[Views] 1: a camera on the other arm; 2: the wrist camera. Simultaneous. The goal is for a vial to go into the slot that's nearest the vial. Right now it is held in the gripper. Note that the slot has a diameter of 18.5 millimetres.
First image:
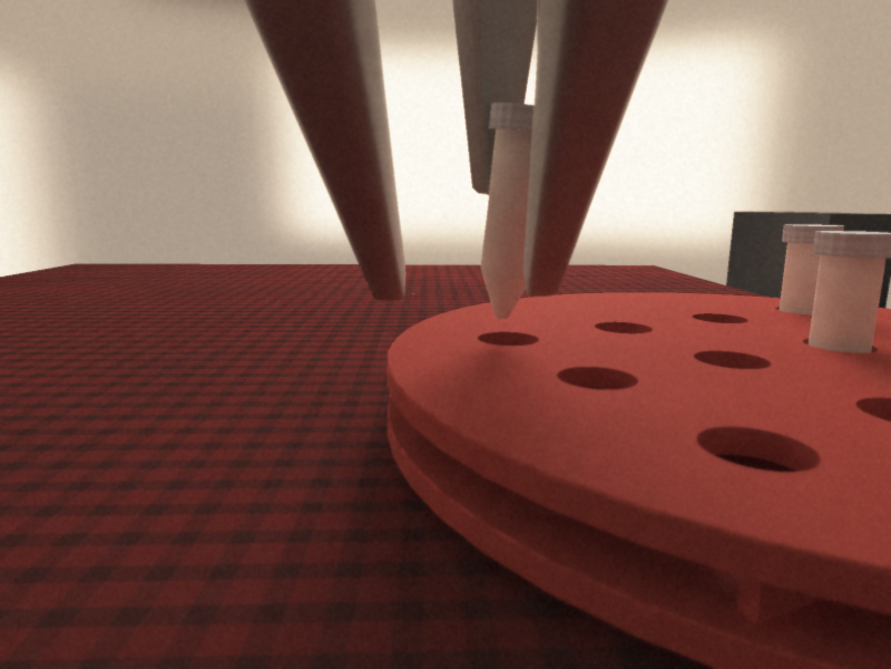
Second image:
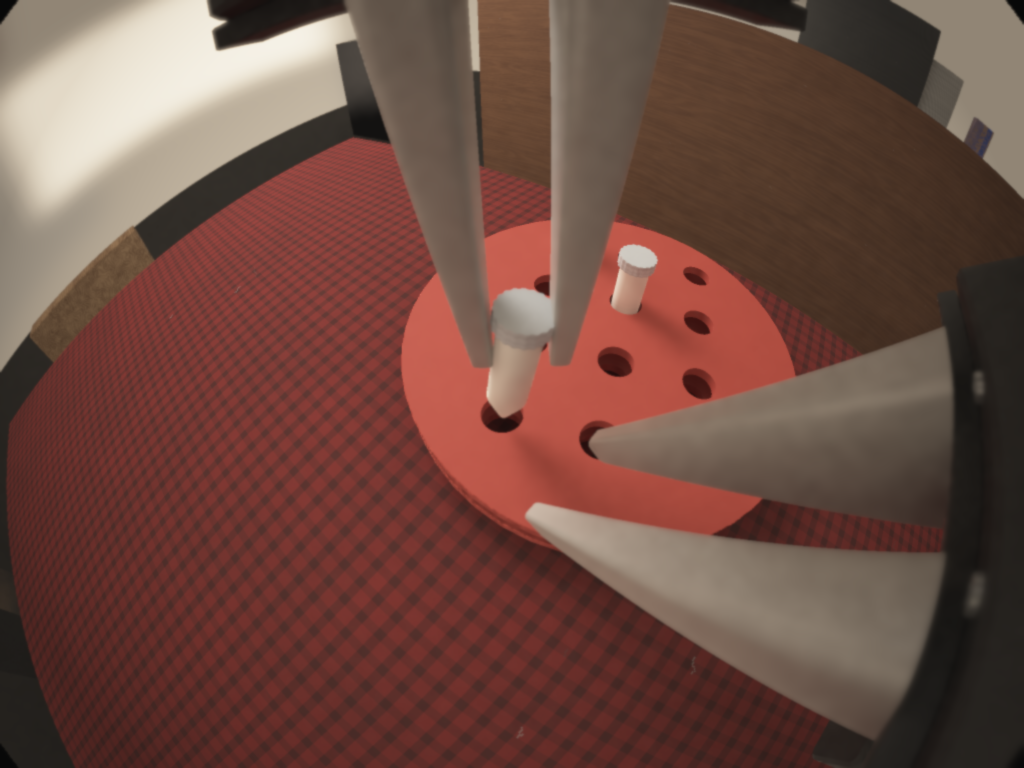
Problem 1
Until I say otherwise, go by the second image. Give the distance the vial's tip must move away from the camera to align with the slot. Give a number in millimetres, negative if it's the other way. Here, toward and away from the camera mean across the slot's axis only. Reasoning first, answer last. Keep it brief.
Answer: The second image: tip at [503, 413], slot at [502, 413]
The first image: tip at [501, 317], slot at [508, 338]
Let g be the gap along the axis, d the offset away from the second image's camera, and s the offset to the right in the second image
s ≈ 0.6 mm
In the second image it looks 0.2 mm out along the axis: 0.5 g + 0.87 d = 0.2
In the first image it looks 6.2 mm out along the axis: 0.97 g + 0.17 d - 0.15 s = 6.2
Solving: g = 7.2 mm, d = -3.9 mm
So: 3.9

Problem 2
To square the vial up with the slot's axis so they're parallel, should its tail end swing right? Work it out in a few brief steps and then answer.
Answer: Tip at [503, 413]
50 mm back along its center line: [521, 329]
If it were straight, that would be at [500, 329]
The difference has a component of 21.3 px right
At about 3.33 px/mm, that's 21.3 / 3.33 = 6.4 mm
Its tail end leans asin(6.4 / 50) = 7° that way, so its tip points left
So: No

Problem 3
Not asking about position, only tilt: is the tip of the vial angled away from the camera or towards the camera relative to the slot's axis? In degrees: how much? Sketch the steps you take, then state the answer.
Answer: Tip at [503, 413]
50 mm back along its center line: [521, 329]
If it were straight, that would be at [500, 329]
The difference has a component of 0.0 px towards the camera
At about 2.45 px/mm, that's 0.0 / 2.45 = 0.0 mm
Its tail end leans asin(0.0 / 50) = 0° that way
So: 0 degrees
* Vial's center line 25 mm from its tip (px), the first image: [512, 231]
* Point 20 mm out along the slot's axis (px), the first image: [510, 272]
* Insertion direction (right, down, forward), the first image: [-0.01, 0.98, 0.20]
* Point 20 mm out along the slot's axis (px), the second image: [500, 387]
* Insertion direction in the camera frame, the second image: [0.00, 0.57, 0.83]
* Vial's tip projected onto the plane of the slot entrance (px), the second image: [503, 421]
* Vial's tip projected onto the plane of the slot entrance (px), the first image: [500, 340]

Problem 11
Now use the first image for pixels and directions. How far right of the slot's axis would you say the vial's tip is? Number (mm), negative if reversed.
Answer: -2.2

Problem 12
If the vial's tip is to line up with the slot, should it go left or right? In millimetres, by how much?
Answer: 2.2 mm right

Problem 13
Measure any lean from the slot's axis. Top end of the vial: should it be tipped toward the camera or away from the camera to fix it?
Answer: away
